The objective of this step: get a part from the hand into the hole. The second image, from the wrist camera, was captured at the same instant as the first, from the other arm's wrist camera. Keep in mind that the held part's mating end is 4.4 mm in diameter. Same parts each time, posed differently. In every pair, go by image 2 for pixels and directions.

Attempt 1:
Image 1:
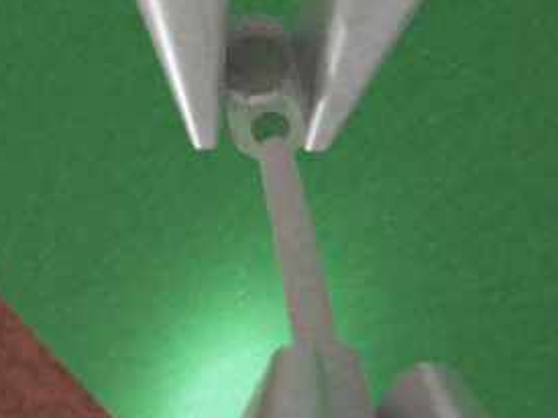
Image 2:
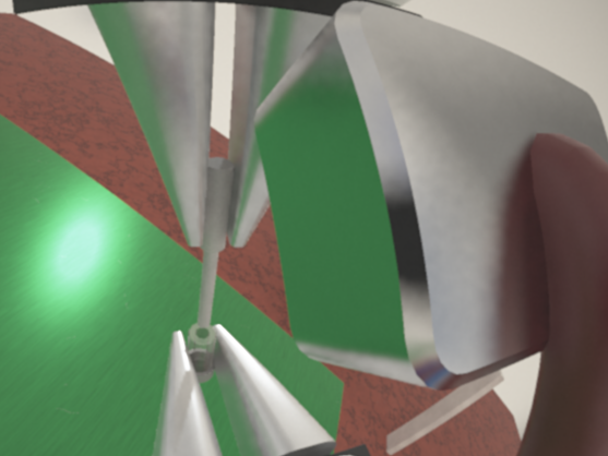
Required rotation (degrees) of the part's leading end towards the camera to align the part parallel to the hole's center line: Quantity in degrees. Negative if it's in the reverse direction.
0

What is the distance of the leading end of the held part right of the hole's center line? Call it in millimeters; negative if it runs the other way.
0

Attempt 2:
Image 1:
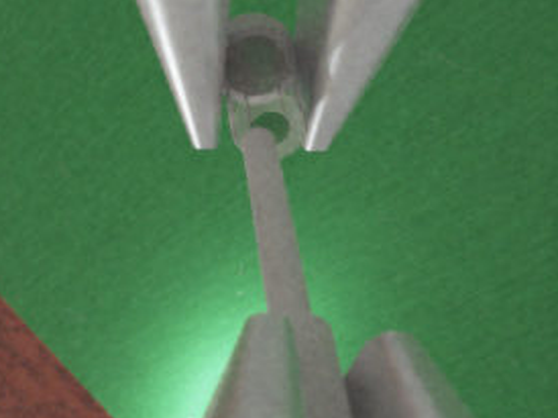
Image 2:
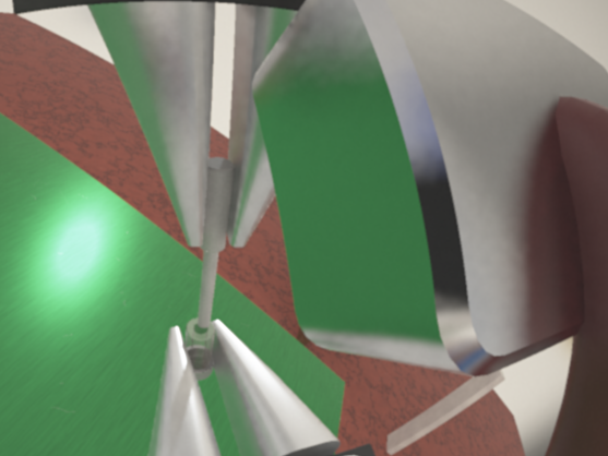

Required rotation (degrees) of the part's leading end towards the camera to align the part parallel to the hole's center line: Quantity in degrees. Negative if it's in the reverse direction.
0

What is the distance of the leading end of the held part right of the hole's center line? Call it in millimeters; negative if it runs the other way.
1

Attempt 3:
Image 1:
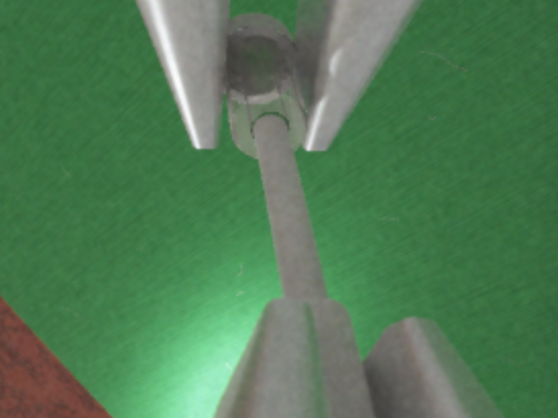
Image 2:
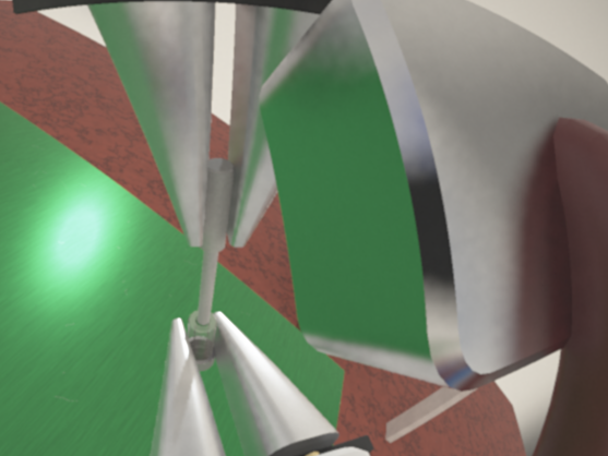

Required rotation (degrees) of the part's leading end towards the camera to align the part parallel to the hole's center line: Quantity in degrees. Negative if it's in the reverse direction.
0

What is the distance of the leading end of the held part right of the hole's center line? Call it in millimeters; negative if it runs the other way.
0

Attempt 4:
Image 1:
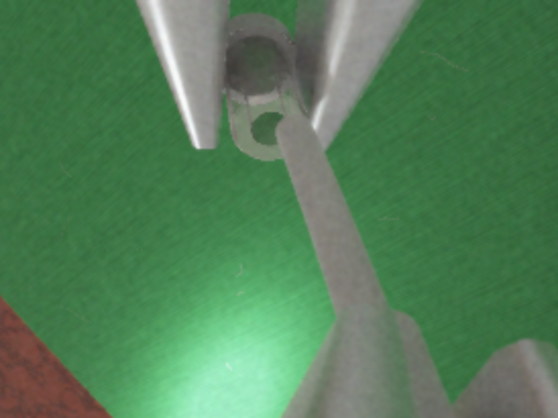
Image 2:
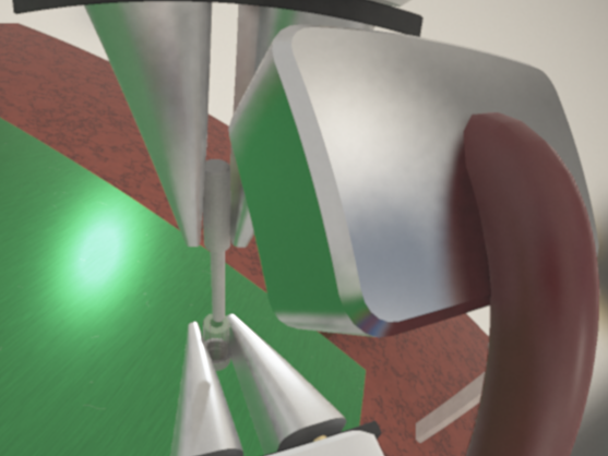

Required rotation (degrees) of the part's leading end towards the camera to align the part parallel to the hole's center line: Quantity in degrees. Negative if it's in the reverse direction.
4

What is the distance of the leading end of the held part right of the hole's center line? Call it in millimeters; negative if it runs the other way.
1

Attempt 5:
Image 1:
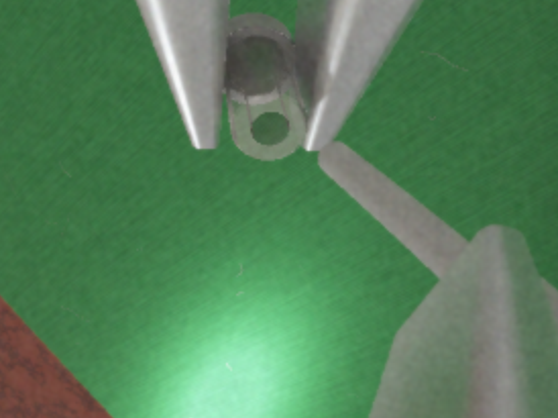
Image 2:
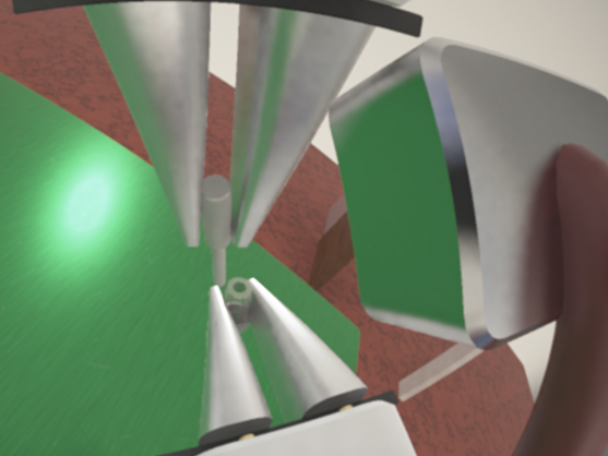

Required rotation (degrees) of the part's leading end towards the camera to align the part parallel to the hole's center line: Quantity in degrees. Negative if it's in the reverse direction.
18

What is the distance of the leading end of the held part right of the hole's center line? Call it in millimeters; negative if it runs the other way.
-8

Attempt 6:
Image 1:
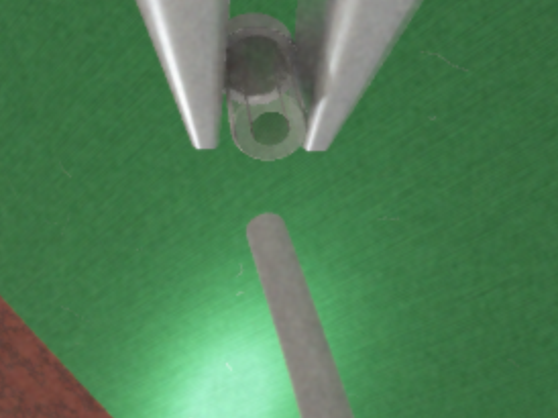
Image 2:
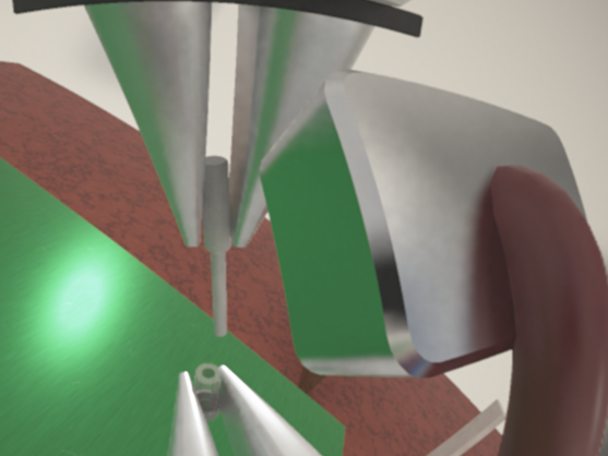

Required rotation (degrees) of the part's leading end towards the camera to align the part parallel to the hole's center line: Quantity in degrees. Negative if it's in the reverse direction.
2

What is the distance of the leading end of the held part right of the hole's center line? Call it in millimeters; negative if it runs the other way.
3
